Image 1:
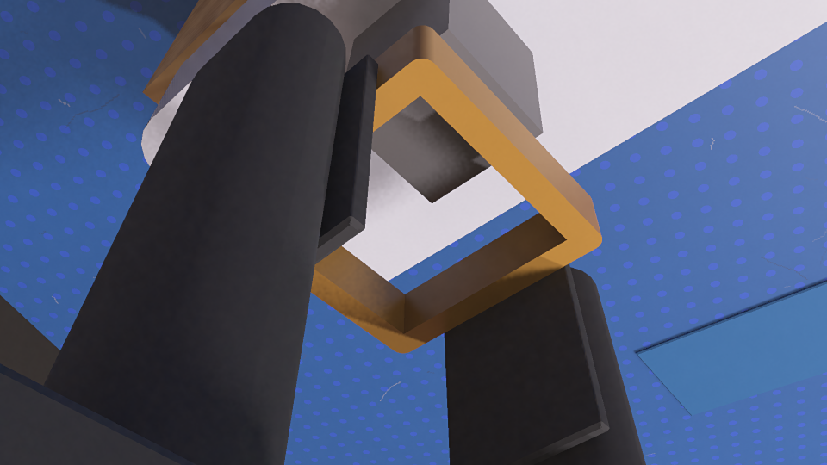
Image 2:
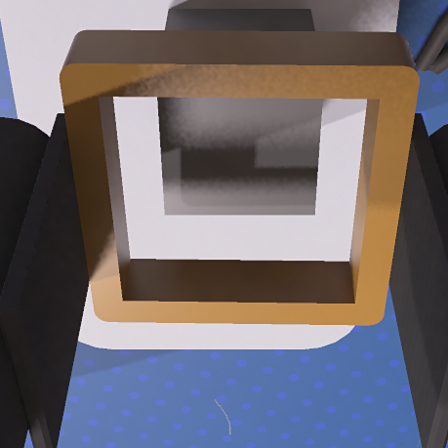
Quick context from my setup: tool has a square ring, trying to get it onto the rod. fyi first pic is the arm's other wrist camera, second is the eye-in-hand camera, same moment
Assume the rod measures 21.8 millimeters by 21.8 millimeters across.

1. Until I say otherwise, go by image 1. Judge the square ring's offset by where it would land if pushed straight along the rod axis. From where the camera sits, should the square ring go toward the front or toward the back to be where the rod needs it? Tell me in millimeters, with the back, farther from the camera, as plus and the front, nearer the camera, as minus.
-3.3 mm
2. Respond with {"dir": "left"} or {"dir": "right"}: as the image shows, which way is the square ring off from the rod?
{"dir": "left"}
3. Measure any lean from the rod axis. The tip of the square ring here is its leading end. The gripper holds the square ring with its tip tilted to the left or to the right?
The tip is tilted to the left.
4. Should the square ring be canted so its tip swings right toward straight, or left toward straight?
Right
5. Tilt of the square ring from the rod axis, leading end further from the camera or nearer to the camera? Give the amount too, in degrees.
1 deg further
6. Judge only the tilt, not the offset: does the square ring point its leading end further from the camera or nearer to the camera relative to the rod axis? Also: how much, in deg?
1 deg further
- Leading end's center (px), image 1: [411, 193]
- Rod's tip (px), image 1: [439, 125]
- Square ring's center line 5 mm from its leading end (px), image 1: [411, 216]
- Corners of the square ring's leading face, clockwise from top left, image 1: [224, 183], [423, 17], [596, 202], [403, 316]
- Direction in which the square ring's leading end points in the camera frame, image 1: [0.01, -0.67, 0.74]
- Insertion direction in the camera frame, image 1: [0.06, -0.68, 0.73]
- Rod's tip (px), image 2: [239, 150]
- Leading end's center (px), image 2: [239, 169]
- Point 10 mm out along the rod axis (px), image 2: [240, 190]
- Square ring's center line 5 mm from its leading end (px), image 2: [239, 193]
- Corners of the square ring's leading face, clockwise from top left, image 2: [71, 28], [410, 30], [375, 282], [104, 279]
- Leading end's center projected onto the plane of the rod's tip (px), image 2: [239, 120]
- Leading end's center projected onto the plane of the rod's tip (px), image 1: [416, 141]
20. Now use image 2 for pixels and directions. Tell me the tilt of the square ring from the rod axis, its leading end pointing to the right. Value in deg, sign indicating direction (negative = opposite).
1
